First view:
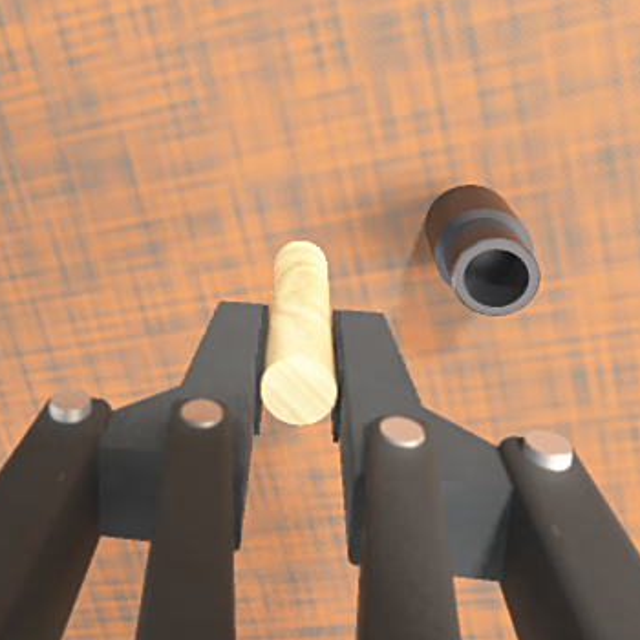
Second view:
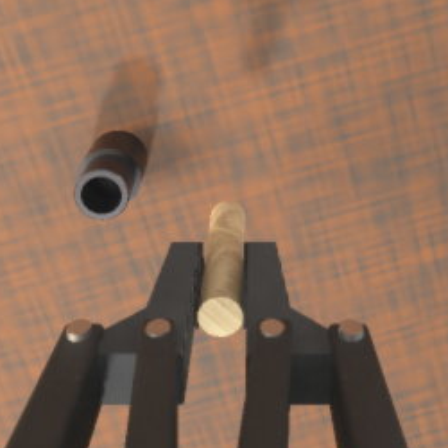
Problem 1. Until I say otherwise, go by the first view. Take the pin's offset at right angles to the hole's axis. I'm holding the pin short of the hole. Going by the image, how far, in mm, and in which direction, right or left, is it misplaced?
37.3 mm, left
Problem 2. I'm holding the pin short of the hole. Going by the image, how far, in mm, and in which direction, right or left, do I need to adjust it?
37.3 mm, right
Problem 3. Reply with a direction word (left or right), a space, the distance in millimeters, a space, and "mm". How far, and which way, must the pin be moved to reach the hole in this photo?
right 37.3 mm
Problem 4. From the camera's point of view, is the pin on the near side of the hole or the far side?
The near side.
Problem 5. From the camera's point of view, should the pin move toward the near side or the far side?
Toward the far side.
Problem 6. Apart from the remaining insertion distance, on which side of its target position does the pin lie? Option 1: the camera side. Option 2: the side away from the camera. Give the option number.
1
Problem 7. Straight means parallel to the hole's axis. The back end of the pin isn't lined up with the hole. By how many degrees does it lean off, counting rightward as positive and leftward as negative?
+3°
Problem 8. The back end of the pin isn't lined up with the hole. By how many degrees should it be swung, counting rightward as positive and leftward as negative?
-3°
